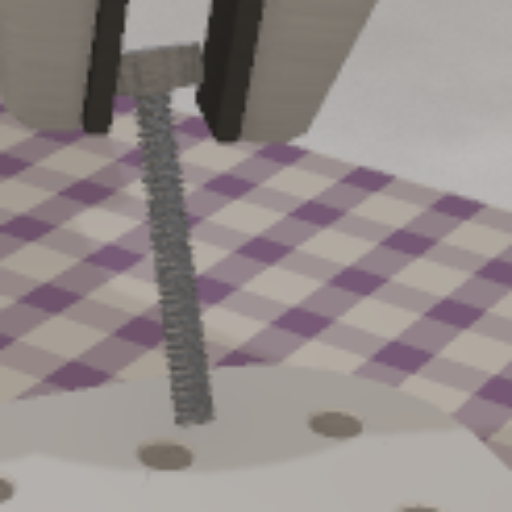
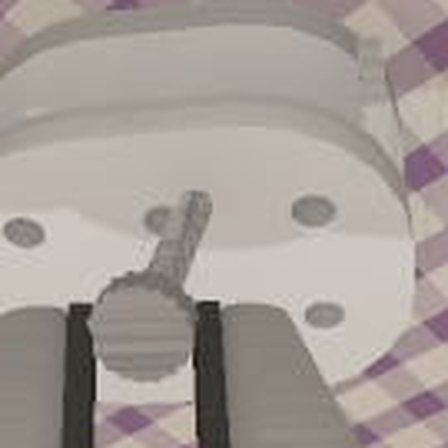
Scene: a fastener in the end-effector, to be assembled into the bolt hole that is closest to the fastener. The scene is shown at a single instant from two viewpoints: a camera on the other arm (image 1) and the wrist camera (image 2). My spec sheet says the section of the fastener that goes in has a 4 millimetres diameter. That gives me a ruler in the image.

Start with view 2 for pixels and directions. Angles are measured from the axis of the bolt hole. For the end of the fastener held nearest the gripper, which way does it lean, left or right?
left
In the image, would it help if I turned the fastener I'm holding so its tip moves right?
No
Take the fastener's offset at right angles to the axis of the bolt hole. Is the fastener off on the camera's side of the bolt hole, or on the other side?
the camera's side
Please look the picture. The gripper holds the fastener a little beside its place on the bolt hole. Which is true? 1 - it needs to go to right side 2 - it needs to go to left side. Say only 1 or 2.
2
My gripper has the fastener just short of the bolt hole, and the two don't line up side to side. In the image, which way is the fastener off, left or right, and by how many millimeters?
Right, 3.3 mm
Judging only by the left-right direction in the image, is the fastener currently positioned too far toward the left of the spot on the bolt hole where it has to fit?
No
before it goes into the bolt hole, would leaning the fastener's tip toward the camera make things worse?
no
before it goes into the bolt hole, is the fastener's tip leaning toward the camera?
no
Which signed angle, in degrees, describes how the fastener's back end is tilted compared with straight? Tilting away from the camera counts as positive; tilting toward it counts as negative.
-20°
